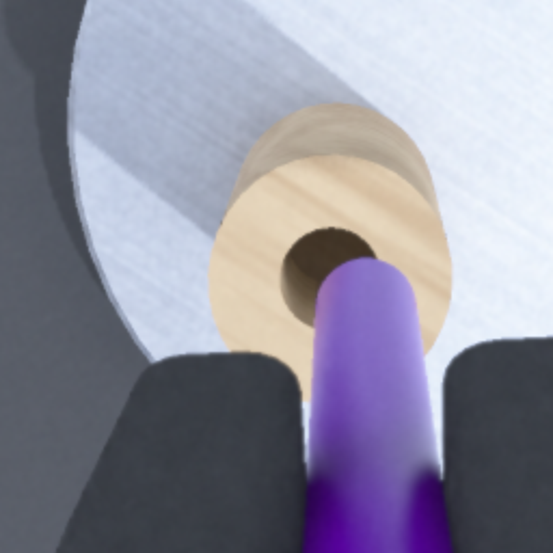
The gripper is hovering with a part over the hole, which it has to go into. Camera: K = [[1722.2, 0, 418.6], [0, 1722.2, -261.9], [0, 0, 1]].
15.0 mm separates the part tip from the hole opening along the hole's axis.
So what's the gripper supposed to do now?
Tilt the part's tail end 2 degrees up in the image, pivoting on its tip. Shift the part 2 mm left and 2 mm down in the image. Then slide it straight in.

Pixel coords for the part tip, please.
(366, 309)

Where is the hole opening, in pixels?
(330, 278)

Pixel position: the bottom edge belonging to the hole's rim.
(330, 330)

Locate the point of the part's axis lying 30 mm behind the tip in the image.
(375, 522)

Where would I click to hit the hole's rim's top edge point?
(330, 227)

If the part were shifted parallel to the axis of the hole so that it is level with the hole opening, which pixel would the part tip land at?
(364, 252)

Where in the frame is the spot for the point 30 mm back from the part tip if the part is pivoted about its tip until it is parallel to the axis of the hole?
(371, 495)
